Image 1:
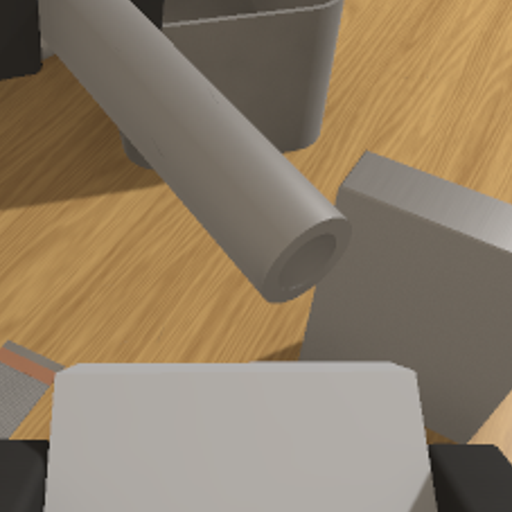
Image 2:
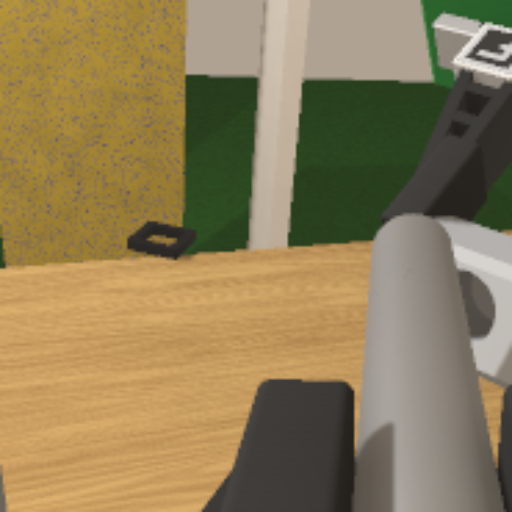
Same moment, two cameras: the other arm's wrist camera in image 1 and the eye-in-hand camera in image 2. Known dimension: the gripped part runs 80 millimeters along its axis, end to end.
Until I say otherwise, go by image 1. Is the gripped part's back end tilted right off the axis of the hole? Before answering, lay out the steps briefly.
Tip at (307, 262)
50 mm back along its center line: (120, 59)
If it were straight, that would be at (283, 1)
The difference has a component of 165.0 px left
At about 6.09 px/mm, that's 165.0 / 6.09 = 27.1 mm
Its back end leans asin(27.1 / 50) = 33° that way, so its tip points right
Final answer: no
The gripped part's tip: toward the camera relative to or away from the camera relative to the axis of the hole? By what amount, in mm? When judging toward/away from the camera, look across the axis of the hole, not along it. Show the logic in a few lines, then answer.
Image 1: tip at (307, 262), hole at (256, 388)
Image 2: tip at (412, 252), hole at (458, 308)
Let g be the gap along the axis, d the offset away from image 1's camera, and s the offset to the right in image 1
s ≈ 8.2 mm
In image 1 it looks 16.4 mm out along the axis: 0.93 g - 0.36 d + 0.02 s = 16.4
In image 2 it looks 3.7 mm out along the axis: 0.47 g + 0.7 d + 0.55 s = 3.7
Solving: g = 13.5 mm, d = -10.2 mm
Final answer: 10.2 mm toward
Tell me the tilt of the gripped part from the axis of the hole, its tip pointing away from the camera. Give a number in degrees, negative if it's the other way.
0
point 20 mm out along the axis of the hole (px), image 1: (249, 268)
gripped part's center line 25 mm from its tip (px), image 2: (415, 311)
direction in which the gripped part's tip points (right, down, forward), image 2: [0.05, -0.44, 0.90]
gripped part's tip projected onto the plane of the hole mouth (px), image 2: (445, 244)
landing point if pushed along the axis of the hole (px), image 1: (315, 354)
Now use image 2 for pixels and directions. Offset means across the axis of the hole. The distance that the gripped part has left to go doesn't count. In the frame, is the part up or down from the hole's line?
It's up from the line in the frame.
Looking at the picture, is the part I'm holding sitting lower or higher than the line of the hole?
higher
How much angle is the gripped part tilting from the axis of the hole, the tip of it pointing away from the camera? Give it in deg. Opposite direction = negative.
24
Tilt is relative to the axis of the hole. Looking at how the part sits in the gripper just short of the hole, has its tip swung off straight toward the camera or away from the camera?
Its tip has swung 24° away from the camera.
